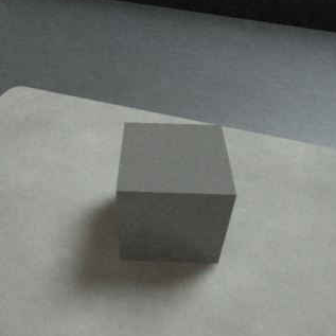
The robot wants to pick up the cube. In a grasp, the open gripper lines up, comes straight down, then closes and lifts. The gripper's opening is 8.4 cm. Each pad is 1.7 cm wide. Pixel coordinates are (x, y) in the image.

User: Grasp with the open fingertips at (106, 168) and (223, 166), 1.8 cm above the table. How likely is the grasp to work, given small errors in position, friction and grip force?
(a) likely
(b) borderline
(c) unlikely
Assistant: b
